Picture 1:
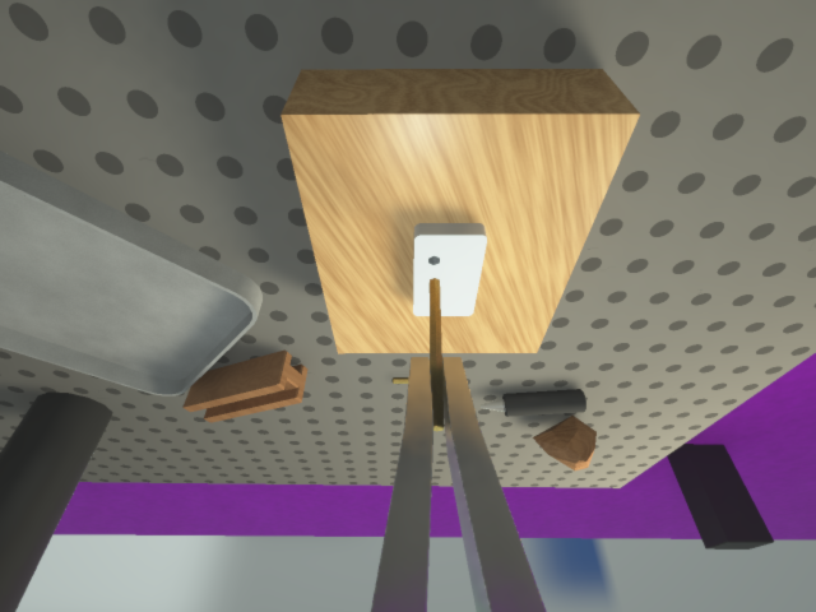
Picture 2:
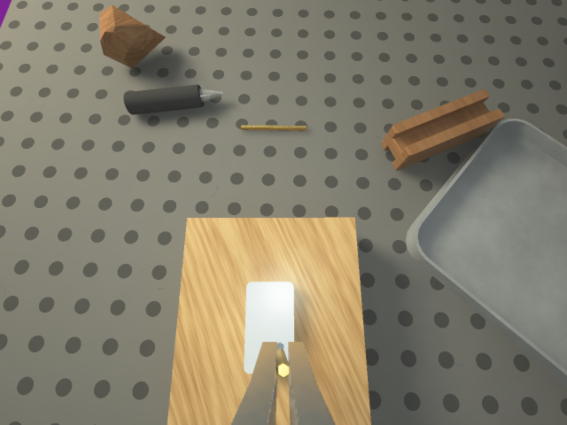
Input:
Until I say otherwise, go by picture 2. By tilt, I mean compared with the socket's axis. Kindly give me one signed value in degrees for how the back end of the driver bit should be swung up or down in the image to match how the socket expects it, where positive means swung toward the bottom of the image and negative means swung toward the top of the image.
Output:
+5.2°
